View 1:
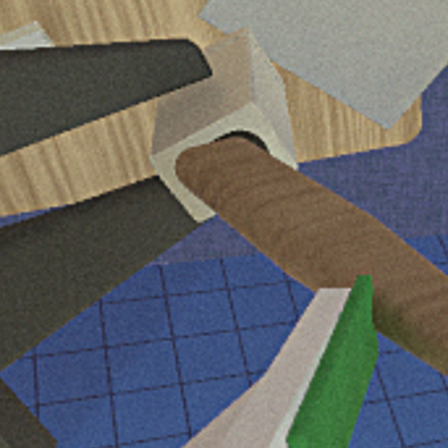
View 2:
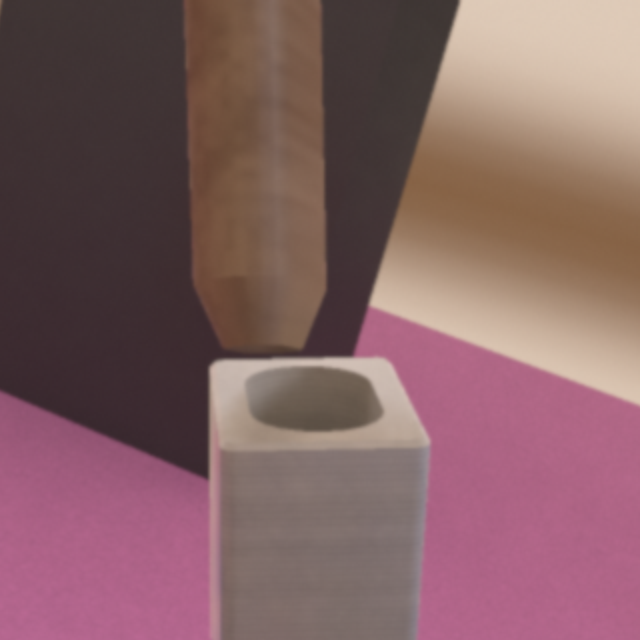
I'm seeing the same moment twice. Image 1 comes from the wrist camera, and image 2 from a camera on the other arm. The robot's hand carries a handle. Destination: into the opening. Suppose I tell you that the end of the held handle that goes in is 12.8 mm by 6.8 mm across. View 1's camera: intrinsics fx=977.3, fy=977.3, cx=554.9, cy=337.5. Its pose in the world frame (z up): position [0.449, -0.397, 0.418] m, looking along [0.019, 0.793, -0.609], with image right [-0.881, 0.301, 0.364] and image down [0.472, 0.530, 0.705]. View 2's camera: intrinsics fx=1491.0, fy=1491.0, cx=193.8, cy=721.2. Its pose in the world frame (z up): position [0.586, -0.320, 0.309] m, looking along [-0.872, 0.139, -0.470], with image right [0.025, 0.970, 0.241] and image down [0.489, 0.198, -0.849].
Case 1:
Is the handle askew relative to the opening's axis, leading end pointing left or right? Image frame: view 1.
left
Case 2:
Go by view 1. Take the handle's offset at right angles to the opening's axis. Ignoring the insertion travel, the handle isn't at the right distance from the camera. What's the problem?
It's too close to the camera.
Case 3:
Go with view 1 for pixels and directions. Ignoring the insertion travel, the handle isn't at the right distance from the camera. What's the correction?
Move it farther from the camera.
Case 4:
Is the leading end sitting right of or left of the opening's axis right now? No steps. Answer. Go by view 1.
left
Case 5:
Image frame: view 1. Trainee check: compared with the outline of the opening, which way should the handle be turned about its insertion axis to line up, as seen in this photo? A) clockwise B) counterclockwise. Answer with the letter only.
B
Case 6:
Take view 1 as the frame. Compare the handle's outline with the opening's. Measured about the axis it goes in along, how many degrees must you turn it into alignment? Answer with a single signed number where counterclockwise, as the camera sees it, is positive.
+23 degrees
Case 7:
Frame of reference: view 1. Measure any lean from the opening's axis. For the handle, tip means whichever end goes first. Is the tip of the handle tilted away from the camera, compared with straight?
Yes
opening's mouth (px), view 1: (224, 165)
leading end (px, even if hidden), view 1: (209, 158)
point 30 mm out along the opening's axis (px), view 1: (226, 254)
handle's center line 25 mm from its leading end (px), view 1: (261, 195)
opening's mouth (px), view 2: (312, 396)
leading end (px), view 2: (263, 349)
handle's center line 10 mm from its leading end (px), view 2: (259, 192)
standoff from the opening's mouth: 3.5 mm
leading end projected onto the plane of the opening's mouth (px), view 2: (262, 399)
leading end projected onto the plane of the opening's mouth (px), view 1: (209, 149)
